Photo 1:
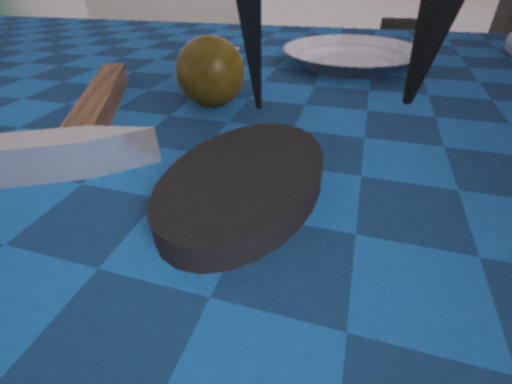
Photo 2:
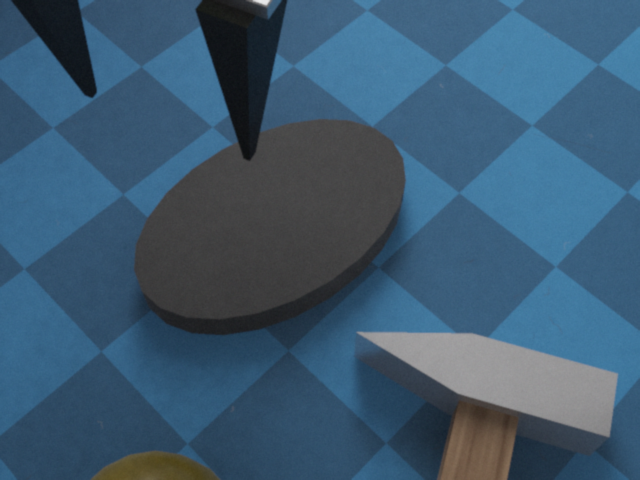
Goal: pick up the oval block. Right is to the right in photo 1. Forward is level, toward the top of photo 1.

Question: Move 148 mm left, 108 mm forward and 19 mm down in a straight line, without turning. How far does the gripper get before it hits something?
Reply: All the way
